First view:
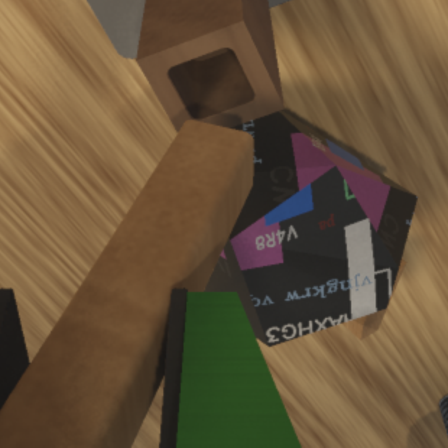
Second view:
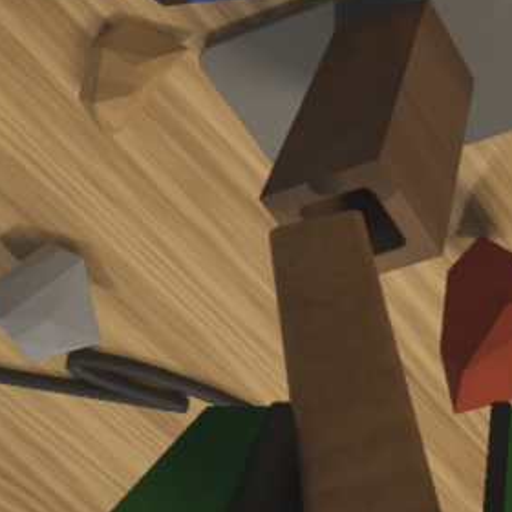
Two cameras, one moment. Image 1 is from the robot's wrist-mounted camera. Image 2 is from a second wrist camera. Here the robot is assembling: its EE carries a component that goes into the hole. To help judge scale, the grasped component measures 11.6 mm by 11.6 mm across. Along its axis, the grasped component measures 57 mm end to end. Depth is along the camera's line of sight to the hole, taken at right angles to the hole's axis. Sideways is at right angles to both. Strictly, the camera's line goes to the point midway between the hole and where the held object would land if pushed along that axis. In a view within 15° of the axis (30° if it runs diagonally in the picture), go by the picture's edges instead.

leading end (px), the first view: [218, 154]
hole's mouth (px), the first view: [212, 85]
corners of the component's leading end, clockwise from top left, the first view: [183, 117], [254, 133], [252, 190], [186, 173]
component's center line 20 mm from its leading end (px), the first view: [167, 247]
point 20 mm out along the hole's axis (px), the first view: [212, 165]
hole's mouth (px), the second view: [352, 227]
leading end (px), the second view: [321, 253]
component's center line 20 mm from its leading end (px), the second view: [344, 371]
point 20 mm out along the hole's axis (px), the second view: [317, 340]
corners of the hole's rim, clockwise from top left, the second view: [294, 209], [368, 185], [409, 245], [337, 267]
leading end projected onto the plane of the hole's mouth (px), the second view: [340, 196]
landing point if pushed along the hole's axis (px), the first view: [217, 112]
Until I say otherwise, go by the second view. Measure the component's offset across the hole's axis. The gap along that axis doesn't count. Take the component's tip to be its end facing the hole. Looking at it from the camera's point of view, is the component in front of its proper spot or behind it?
front
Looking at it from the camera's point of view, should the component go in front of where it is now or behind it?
behind
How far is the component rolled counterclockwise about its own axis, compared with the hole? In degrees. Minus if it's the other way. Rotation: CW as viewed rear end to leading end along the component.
-23
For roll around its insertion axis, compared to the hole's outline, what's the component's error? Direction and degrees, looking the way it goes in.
Clockwise 23°
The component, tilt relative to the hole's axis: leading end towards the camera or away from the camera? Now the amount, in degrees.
9 degrees away
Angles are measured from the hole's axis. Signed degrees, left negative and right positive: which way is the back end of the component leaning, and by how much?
+19°
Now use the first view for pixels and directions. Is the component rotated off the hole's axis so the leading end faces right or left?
right
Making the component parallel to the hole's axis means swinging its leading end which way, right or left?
left
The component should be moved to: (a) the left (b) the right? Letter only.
a
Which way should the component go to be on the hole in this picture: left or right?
left
